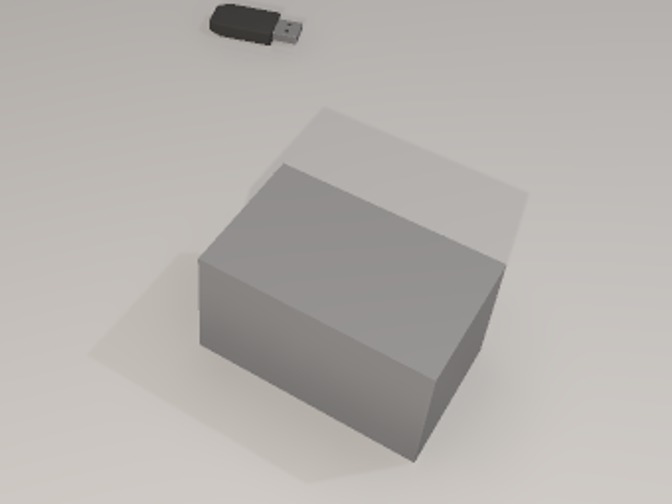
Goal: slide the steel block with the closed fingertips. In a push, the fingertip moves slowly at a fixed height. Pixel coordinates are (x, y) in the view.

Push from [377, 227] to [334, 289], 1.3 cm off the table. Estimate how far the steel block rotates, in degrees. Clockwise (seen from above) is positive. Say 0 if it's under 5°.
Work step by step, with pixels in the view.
In the view, it goes mostly down.
The center of mass is at [346, 306]. Projected to the push's height, it's at [343, 324].
The push's line passes left of the center of mass.
Pushing down, left of the center of mass, turns it counterclockwise.
Answer: -22
